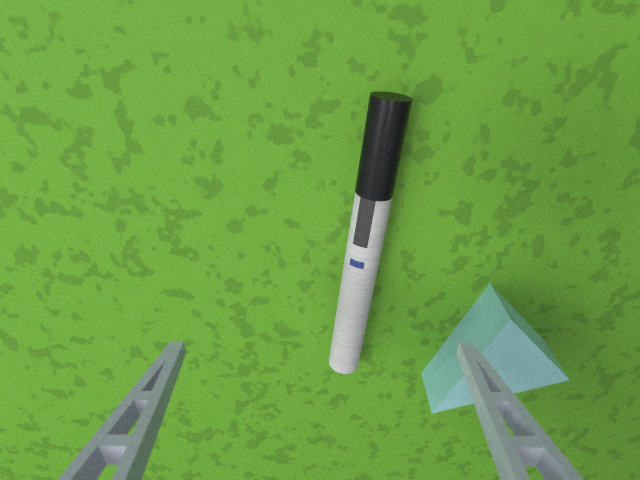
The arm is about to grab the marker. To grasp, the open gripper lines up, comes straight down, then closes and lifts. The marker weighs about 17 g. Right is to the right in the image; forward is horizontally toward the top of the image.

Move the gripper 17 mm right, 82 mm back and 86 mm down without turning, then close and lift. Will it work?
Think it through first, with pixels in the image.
Open fingertips: (284, 345) and (420, 345)
Their height above the table: 3 mm
Way in: clear.
The fingers overlap it by 13 mm from their tips.
Width at the pads: 16 mm
Once gripped, the pads press on it head-on.
Weight: about 17 g
Center of mass: (363, 252), 63 mm horizontally from the middle of where it's gripped
The pads can hold that.
Answer: Yes

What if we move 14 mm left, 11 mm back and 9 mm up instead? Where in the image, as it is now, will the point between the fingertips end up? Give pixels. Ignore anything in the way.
(269, 401)

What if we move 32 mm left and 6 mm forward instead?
(199, 329)
